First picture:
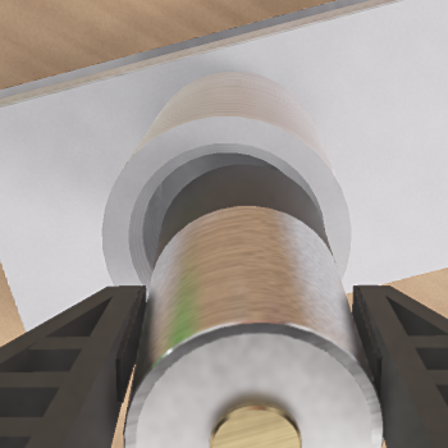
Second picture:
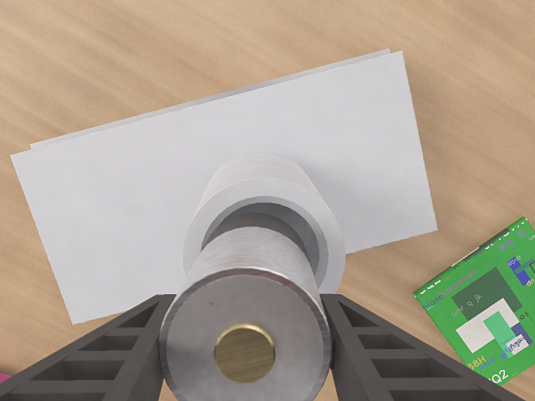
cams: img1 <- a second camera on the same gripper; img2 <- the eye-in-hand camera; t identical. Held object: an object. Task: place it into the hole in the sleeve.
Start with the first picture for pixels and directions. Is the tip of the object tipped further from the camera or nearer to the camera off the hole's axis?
nearer
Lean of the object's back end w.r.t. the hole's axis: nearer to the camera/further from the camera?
further
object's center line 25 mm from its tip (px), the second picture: (251, 297)
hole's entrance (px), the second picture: (264, 258)
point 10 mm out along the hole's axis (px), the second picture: (265, 272)
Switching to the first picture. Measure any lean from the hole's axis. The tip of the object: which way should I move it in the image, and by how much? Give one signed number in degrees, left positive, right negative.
-2°
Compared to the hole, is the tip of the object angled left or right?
Left.
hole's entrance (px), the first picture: (227, 238)
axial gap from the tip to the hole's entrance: 3.0 mm
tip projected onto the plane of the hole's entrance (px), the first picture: (242, 235)
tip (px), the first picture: (242, 241)
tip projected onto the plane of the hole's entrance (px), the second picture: (254, 260)
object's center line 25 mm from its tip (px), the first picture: (247, 317)
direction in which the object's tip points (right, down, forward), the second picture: [0.00, -0.14, 0.99]
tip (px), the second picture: (254, 264)
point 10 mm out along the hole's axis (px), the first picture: (225, 260)
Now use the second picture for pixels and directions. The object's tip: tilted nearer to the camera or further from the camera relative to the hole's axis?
further
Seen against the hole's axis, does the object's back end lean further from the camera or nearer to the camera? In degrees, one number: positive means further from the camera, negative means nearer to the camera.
-4
